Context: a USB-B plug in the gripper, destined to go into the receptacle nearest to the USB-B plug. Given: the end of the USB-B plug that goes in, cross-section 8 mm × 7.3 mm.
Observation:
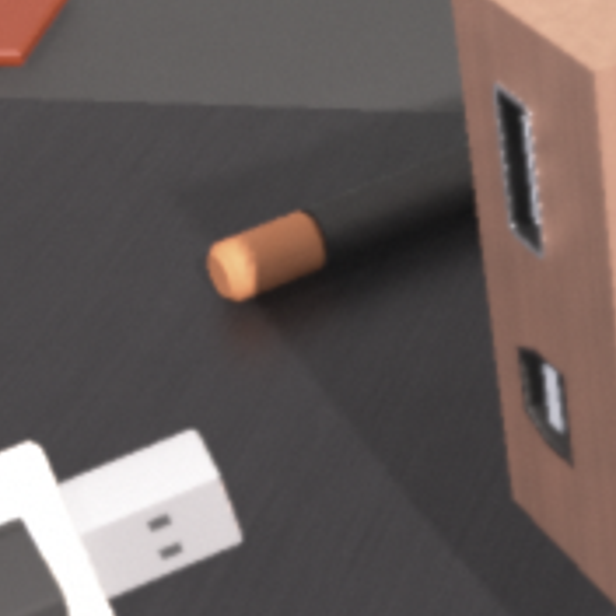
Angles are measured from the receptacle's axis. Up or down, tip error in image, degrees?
Up 2.7°
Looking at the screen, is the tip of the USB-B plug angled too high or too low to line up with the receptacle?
Too high
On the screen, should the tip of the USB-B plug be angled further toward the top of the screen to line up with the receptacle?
No
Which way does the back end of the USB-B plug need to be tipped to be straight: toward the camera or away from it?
The back end needs to be tipped toward the camera.
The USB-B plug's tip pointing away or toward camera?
toward
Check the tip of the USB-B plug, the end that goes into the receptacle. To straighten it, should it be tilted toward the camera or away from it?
Away from it
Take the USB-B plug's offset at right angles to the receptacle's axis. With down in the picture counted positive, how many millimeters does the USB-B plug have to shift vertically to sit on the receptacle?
3.2 mm
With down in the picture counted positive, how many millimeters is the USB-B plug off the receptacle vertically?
-3.2 mm
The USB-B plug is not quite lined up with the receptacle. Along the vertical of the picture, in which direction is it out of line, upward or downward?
Upward
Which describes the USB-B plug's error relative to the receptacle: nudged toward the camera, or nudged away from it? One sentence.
It's nudged away from the camera.
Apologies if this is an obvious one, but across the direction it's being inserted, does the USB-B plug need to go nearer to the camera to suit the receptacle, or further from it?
nearer
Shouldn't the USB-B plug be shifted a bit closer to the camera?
Yes
